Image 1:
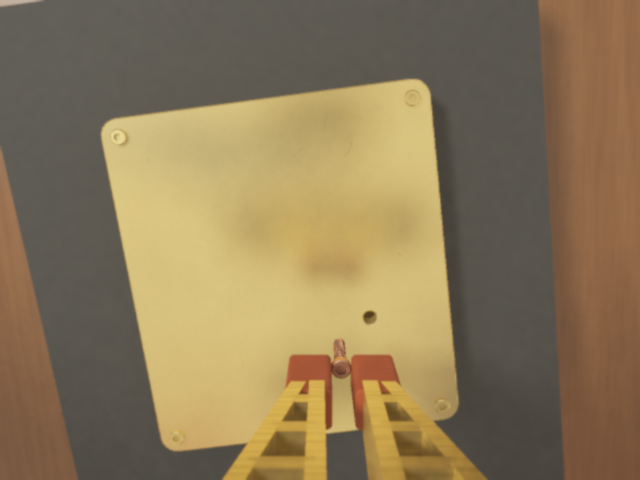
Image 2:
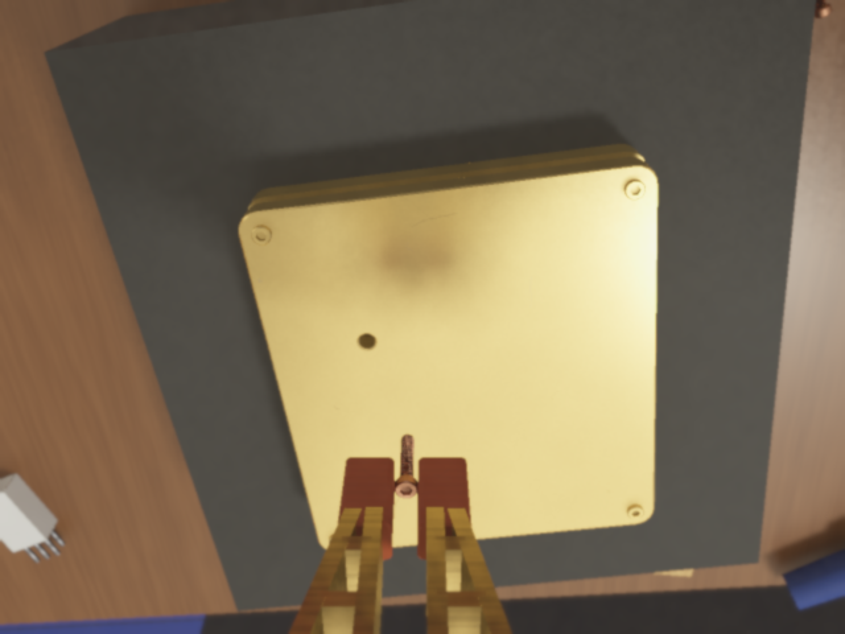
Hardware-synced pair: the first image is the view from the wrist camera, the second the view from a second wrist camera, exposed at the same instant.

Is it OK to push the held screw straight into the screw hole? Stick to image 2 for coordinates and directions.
Not yet. Shift the held screw 11 mm left and 4 mm to the near side. Then slide it straight in.
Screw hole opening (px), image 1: (369, 318)
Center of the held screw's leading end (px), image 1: (338, 343)
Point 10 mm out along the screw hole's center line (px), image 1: (372, 328)
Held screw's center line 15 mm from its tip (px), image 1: (341, 366)
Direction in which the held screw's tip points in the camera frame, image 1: [0.00, -0.19, 0.98]
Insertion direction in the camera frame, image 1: [0.00, -0.20, 0.98]
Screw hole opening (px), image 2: (366, 341)
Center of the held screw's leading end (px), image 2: (407, 439)
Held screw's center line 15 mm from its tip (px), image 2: (406, 485)
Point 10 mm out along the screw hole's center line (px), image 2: (364, 362)
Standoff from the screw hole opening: 34 mm
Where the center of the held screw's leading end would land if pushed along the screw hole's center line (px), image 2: (409, 357)
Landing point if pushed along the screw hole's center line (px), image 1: (335, 303)

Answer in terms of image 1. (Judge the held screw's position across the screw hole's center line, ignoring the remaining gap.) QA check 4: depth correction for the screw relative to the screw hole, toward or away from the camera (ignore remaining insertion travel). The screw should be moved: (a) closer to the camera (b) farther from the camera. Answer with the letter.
b
